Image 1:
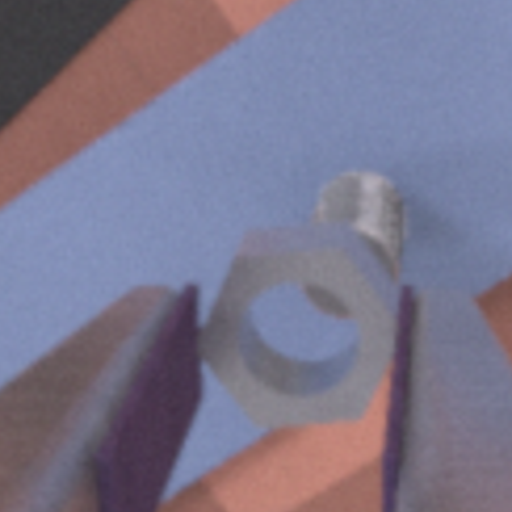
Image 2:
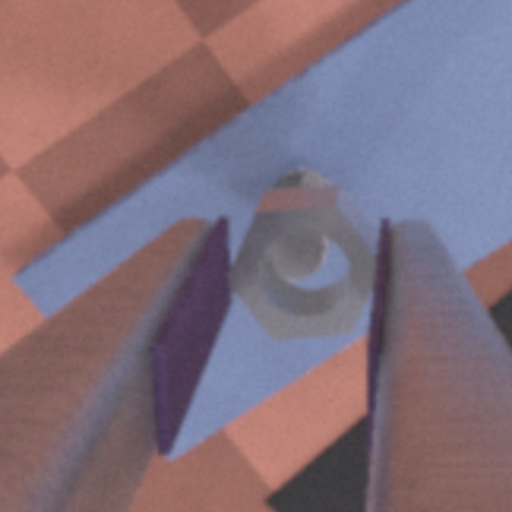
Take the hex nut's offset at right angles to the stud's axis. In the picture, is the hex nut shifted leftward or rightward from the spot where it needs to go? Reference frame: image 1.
It's shifted leftward.
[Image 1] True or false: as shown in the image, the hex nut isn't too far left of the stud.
False
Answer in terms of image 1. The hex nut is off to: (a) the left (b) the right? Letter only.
a
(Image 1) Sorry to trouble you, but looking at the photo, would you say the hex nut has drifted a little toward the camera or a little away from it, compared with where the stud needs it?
away
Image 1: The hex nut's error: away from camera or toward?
Away from the camera.
